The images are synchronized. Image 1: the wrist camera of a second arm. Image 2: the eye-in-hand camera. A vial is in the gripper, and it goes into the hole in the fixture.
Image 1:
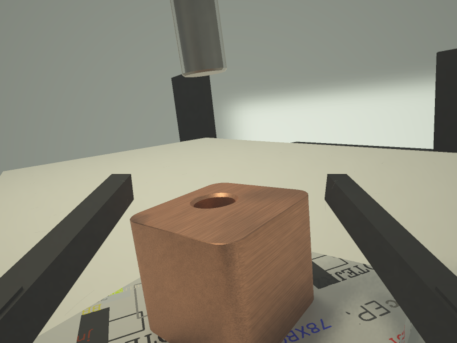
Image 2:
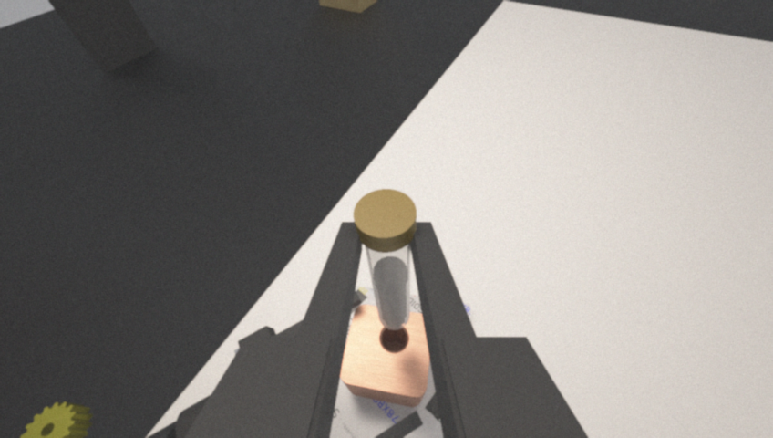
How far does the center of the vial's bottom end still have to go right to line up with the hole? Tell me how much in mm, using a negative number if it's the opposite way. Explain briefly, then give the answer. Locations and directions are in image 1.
Tip at (204, 73), hole at (214, 200)
Gap along the axis ≈ 65.6 mm
Pushed straight in, it lands at (219, 200)
Its miss has a component of 5.5 px right
Scale that way ≈ 1.85 px/mm
Offset = 5.5 / 1.85 = 3.0 mm
Final answer: -3.0
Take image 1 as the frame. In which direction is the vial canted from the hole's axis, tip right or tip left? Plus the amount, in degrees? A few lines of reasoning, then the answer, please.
Tip at (204, 73)
20 mm back along its center line: (198, 30)
If it were straight, that would be at (199, 30)
The difference has a component of 1.4 px left
At about 2.08 px/mm, that's 1.4 / 2.08 = 0.7 mm
Its top leans asin(0.7 / 20) = 2° that way, so its tip points right
Final answer: right, 2 degrees
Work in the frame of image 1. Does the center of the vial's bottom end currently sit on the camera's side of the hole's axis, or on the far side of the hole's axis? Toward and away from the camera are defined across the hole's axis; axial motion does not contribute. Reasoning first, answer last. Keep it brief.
Image 1: tip at (204, 73), hole at (214, 200)
Image 2: tip at (394, 314), hole at (394, 337)
Let g be the gap along the axis, d the offset away from image 1's camera, and s the offset to the right in image 1
s ≈ 3.0 mm
In image 1 it looks 62.3 mm out along the axis: 0.96 g + 0.29 d = 62.3
In image 2 it looks 0.3 mm across the axis (right is positive): 0.84 d + 0.54 s = 0.3
Solving: g = 65.4 mm, d = -1.6 mm
Final answer: camera's side
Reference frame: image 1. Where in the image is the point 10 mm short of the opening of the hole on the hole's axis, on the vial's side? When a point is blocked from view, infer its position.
(212, 182)
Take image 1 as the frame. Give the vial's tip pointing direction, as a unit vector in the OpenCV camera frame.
[0.14, 0.97, 0.22]
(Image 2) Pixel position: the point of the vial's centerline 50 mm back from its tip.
(391, 282)
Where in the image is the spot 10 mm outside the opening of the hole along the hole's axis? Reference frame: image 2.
(394, 334)
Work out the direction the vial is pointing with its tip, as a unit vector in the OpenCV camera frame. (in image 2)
[0.05, 0.62, 0.78]
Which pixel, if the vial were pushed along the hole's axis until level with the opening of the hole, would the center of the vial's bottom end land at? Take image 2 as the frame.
(394, 341)
